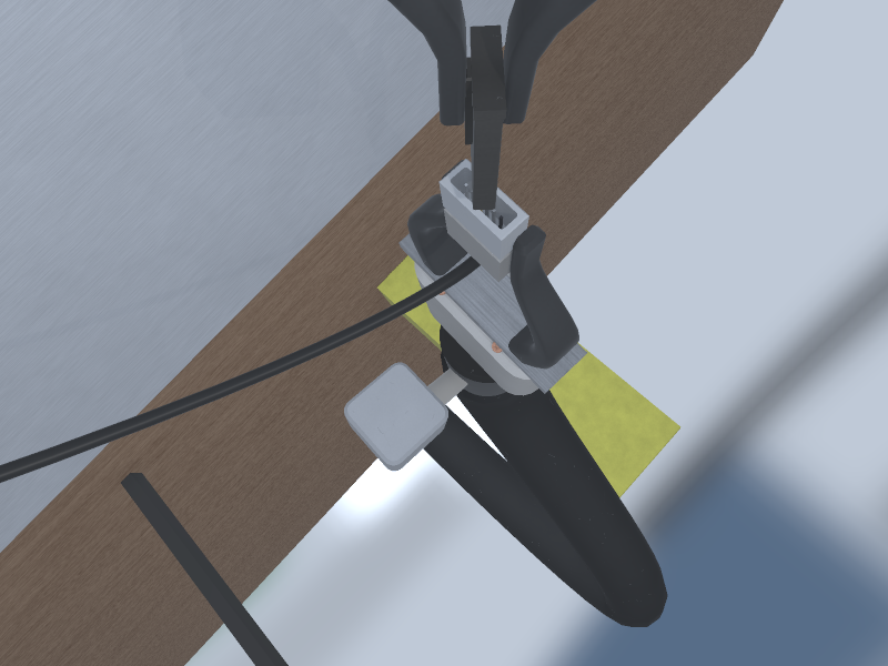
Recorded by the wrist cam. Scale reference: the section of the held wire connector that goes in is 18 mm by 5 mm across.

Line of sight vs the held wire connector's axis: 37.9 deg
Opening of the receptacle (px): (483, 197)

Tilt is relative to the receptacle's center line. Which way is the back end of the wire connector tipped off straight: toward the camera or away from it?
The back end is tipped away from the camera.
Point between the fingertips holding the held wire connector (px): (481, 109)
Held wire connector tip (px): (482, 176)
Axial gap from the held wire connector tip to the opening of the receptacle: 0.009 m

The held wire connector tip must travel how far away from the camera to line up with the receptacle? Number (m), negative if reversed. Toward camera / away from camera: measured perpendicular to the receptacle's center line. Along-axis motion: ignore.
0.000

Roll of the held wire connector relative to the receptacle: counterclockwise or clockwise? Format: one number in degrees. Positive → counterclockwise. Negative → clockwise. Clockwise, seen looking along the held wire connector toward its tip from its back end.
-41.6

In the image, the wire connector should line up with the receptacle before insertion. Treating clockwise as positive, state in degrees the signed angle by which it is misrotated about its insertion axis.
+41.6°
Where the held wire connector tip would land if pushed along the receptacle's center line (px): (482, 197)

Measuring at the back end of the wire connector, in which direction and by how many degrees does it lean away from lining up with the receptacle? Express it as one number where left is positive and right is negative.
-2.0°

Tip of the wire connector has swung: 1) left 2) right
1
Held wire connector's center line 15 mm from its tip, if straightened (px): (482, 136)
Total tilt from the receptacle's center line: 7.1 deg
